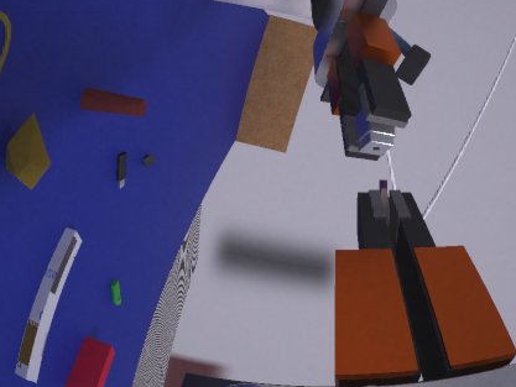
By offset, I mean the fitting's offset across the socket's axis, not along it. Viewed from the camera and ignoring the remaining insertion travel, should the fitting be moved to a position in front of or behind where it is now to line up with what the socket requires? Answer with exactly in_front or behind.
behind

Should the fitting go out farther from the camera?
Yes

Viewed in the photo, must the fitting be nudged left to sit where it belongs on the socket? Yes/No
Yes
